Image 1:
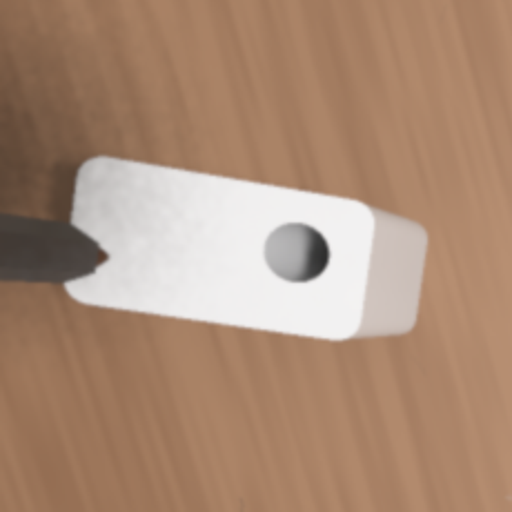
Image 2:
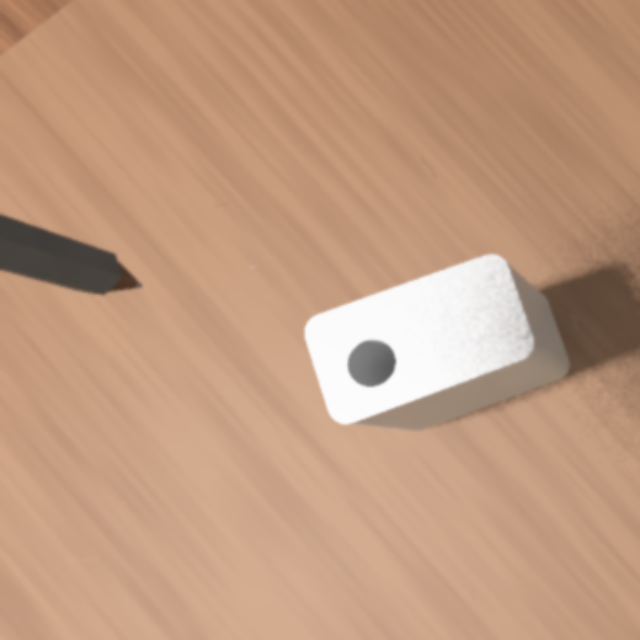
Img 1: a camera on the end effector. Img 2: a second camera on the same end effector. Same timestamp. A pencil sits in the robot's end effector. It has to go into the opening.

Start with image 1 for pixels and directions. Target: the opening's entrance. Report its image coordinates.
(297, 252)

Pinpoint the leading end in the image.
(107, 257)

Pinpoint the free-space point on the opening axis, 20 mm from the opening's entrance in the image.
(263, 247)

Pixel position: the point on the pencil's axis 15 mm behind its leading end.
(48, 251)

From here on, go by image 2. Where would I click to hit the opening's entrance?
(371, 363)

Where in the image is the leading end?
(140, 285)

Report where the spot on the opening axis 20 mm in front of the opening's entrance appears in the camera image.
(339, 353)

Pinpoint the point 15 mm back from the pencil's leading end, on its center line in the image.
(77, 266)

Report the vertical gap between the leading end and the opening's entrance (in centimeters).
8.8

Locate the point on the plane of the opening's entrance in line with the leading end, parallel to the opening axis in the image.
(354, 351)

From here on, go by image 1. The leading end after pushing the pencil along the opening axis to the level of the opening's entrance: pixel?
(310, 276)

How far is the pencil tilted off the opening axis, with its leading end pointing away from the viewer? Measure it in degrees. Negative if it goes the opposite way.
0

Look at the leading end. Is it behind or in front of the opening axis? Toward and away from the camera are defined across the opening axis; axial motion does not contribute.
In front

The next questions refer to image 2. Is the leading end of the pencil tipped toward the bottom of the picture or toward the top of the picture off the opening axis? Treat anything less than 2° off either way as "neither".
neither
